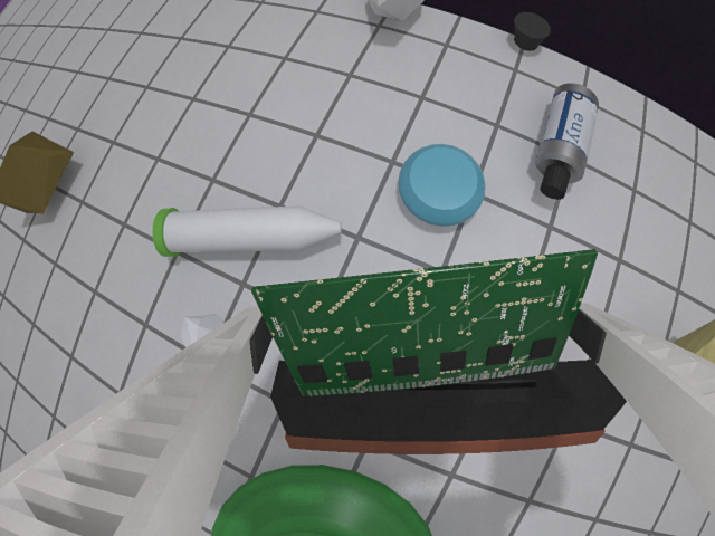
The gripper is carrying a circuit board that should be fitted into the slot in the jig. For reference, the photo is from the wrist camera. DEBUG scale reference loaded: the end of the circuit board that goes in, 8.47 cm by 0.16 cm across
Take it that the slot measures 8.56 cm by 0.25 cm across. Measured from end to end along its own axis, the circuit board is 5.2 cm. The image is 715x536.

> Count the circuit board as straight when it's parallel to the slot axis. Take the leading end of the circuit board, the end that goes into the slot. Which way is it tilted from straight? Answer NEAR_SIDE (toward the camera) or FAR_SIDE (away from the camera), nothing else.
FAR_SIDE
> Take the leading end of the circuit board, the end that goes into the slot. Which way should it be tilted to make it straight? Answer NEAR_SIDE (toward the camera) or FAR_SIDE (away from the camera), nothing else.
NEAR_SIDE
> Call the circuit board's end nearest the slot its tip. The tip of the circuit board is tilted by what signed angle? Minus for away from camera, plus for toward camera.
-4°
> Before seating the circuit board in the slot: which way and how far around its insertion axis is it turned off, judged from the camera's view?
counterclockwise 4°
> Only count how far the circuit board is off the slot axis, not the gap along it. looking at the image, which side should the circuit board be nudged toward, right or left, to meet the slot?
left
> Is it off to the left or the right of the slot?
right
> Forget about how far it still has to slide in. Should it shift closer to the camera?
No
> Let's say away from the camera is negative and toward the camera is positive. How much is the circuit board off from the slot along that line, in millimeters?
+9 mm
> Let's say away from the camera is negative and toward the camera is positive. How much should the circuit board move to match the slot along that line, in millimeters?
-9 mm
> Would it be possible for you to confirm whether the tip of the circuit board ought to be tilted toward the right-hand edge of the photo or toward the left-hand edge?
It ought to be tilted toward the left-hand edge.
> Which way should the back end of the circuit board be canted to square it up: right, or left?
It should be canted right.
